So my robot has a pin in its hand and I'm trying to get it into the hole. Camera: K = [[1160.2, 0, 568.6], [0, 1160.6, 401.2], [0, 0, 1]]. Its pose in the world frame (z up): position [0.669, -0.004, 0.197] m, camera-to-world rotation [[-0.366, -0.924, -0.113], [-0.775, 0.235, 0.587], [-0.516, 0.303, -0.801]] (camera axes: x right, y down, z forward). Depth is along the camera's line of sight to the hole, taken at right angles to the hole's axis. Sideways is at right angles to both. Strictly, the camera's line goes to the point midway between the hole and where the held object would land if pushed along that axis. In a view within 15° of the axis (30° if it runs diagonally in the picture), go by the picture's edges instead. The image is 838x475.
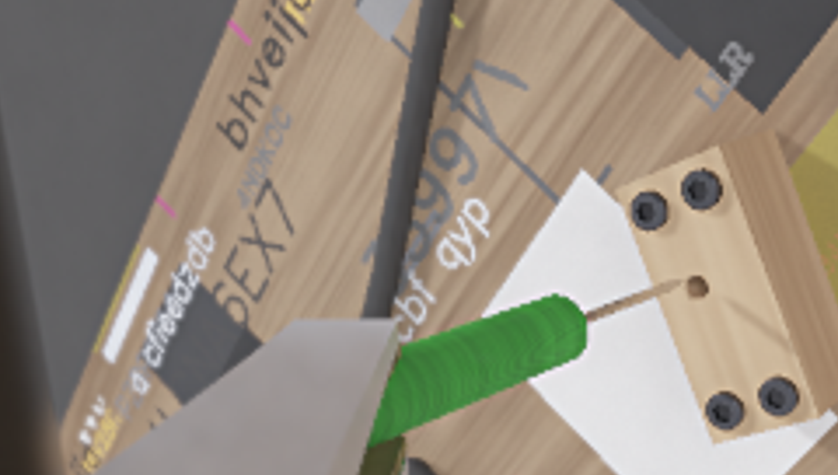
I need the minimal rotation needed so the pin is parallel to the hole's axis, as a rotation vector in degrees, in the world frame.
[5, -3, 0]
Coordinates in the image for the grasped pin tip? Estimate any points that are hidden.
[681, 281]
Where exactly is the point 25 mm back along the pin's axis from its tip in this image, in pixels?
[594, 315]
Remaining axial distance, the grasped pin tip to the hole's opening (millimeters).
4 mm
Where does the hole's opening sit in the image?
[696, 287]
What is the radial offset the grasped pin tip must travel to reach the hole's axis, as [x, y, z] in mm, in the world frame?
[-2.1, 0.1, 0.0]
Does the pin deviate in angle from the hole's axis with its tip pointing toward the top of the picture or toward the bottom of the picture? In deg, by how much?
3° down
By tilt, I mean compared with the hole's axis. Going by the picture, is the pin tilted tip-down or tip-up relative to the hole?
tip-down
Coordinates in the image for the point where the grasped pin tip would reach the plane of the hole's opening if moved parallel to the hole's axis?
[692, 275]
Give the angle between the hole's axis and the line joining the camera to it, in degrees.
29
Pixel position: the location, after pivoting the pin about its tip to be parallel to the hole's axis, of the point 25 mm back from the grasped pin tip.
[607, 318]
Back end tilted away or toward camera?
away
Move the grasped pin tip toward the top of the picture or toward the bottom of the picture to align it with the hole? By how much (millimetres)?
2 mm down
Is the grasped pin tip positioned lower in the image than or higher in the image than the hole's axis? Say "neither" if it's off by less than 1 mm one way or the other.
Higher
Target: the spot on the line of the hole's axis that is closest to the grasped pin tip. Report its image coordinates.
[685, 293]
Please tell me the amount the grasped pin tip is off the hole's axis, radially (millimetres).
2
